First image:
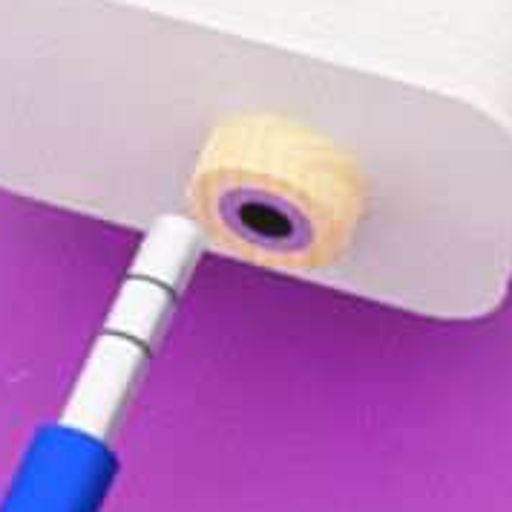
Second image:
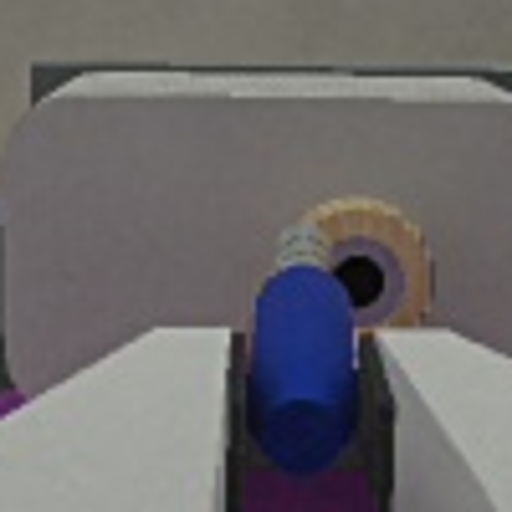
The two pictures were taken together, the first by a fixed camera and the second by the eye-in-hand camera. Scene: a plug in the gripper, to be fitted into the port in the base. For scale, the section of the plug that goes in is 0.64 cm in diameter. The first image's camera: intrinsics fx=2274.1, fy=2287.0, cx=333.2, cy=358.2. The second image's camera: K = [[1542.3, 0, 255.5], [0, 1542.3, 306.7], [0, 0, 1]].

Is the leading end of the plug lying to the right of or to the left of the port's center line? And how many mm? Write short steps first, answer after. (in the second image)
Tip at [303, 246], port at [357, 282]
Gap along the axis ≈ 7.7 mm
Pushed straight in, it lands at [302, 235]
Its miss has a component of 55.8 px left
Scale that way ≈ 7.89 px/mm
Offset = 55.8 / 7.89 = 7.1 mm
Answer: left, 7.1 mm
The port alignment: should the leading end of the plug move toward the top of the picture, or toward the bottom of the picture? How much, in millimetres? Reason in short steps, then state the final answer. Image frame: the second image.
Tip at [303, 246], port at [357, 282]
Gap along the axis ≈ 7.7 mm
Pushed straight in, it lands at [302, 235]
Its miss has a component of 46.9 px toward the top of the picture
Scale that way ≈ 7.73 px/mm
Offset = 46.9 / 7.73 = 6.1 mm
Answer: down, 6.1 mm
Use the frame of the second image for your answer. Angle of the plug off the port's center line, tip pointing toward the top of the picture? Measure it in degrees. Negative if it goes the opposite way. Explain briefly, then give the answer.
Tip at [303, 246]
50 mm back along its center line: [302, 367]
If it were straight, that would be at [314, 353]
The difference has a component of 14.8 px toward the bottom of the picture
At about 10.72 px/mm, that's 14.8 / 10.72 = 1.4 mm
Its tail end leans asin(1.4 / 50) = 2° that way, so its tip points toward the top of the picture
Answer: 2
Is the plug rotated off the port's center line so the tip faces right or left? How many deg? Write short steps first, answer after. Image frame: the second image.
Tip at [303, 246]
50 mm back along its center line: [302, 367]
If it were straight, that would be at [314, 353]
The difference has a component of 11.9 px left
At about 11.11 px/mm, that's 11.9 / 11.11 = 1.1 mm
Its tail end leans asin(1.1 / 50) = 1° that way, so its tip points right
Answer: right, 1°
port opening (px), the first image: [265, 220]
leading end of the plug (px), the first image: [182, 226]
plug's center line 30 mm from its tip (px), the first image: [77, 449]
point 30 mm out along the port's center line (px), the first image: [174, 434]
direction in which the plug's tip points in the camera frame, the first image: [0.34, -0.81, 0.47]
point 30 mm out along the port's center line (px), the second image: [372, 341]
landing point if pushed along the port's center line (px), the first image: [206, 173]
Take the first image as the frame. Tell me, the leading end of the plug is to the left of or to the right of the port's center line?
left
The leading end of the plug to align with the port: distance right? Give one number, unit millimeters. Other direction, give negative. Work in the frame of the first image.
8.4
